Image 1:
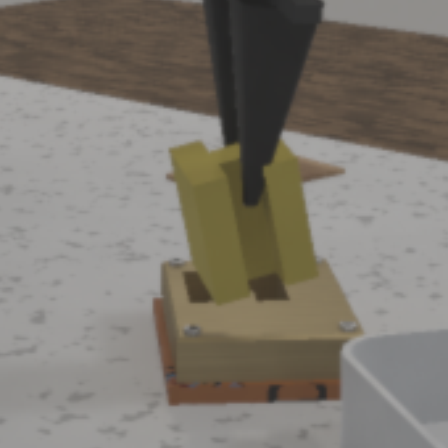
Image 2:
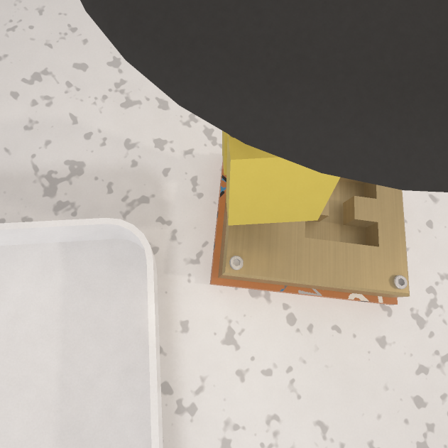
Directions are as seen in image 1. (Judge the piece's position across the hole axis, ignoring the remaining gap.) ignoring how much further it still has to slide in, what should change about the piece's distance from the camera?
make it farther

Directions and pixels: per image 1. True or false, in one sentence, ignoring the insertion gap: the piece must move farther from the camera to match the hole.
True, it must move farther from the camera.

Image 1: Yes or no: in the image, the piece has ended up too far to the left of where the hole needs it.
No

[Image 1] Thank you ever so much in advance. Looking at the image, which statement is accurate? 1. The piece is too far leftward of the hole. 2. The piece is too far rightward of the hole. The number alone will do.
2

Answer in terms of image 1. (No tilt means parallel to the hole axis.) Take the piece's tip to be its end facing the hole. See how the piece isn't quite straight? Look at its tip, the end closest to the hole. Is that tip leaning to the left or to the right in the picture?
Right

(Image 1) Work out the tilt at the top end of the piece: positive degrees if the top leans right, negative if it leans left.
-10°

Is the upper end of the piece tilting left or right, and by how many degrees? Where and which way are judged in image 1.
Left, 10 degrees

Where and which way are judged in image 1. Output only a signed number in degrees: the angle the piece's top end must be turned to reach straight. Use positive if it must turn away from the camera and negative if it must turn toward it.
10

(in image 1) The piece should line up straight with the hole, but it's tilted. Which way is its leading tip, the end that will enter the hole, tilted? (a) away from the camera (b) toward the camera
a

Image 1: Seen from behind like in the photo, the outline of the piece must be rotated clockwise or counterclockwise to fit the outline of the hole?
clockwise

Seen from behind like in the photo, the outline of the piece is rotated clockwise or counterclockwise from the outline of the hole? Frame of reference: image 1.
counterclockwise

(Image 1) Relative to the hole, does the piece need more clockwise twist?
Yes.
